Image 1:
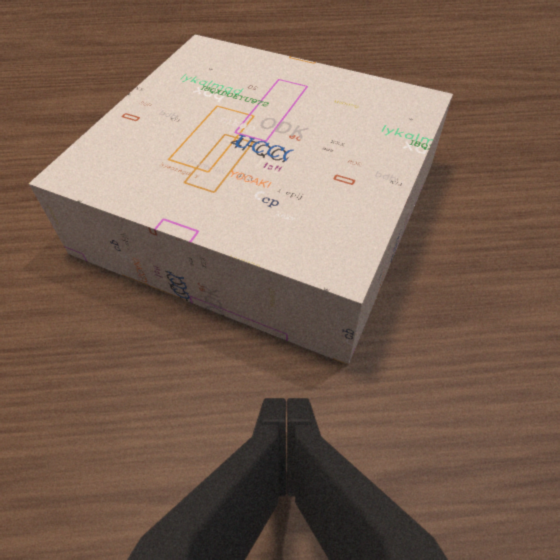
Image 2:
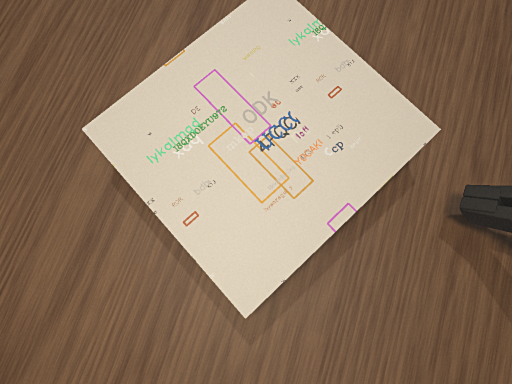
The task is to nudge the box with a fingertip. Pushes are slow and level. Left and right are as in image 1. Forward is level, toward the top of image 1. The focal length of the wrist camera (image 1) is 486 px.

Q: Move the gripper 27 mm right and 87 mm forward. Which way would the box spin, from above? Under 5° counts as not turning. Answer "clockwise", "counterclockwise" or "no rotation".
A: counterclockwise
